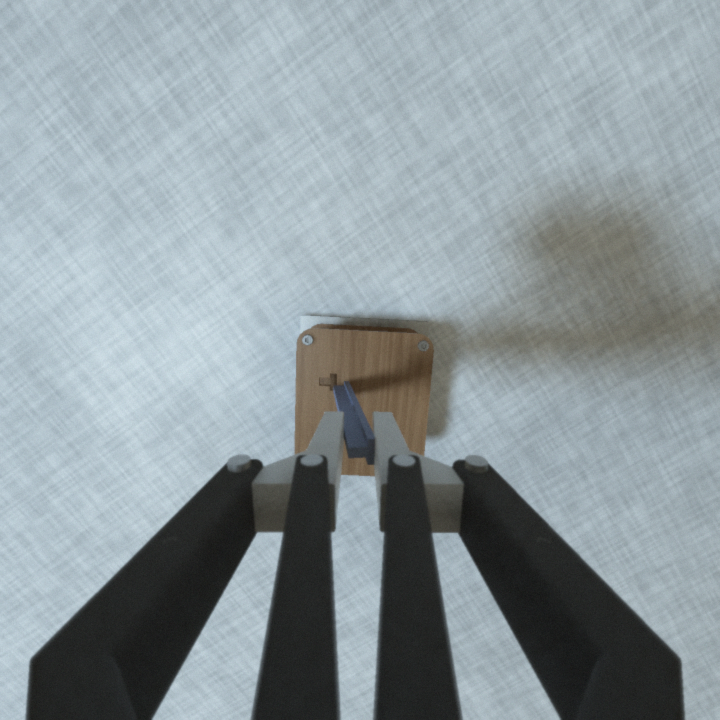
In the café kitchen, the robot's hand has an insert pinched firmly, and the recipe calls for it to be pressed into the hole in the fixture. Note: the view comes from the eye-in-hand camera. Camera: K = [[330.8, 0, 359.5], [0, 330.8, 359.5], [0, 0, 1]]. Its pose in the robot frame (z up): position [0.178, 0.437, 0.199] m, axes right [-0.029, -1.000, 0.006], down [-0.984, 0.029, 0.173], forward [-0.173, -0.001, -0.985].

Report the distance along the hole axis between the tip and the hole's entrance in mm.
Can't tell exactly when looking along the axis: about 0 to 13 mm. A side view would help.
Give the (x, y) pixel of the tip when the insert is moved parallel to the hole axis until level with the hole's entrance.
(341, 388)
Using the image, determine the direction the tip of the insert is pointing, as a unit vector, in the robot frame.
[-0.02, 0.13, -0.99]
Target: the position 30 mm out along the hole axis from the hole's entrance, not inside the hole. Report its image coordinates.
(321, 399)
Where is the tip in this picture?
(340, 388)
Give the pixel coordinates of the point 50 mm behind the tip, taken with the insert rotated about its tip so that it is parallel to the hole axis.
(333, 426)
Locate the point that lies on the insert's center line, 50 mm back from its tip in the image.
(352, 423)
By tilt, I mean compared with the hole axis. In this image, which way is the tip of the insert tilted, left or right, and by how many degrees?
Left, 7.3 degrees
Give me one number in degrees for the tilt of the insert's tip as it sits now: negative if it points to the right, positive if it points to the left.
+7.3°
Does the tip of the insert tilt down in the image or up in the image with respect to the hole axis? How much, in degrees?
Down, 1.3°
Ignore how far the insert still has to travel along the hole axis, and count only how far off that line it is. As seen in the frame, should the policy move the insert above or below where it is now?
Above
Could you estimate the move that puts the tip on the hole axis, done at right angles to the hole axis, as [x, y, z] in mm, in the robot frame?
[3.3, 6.1, 0.0]
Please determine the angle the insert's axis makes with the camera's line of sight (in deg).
14.2°
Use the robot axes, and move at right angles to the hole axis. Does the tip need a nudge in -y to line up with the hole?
No
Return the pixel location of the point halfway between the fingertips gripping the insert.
(358, 428)
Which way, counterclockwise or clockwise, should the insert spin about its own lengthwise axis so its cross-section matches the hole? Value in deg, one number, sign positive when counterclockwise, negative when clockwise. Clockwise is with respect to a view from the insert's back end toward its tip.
-2.7
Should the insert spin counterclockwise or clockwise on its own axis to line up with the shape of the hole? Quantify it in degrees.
Clockwise, 2.7°
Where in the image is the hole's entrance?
(328, 381)
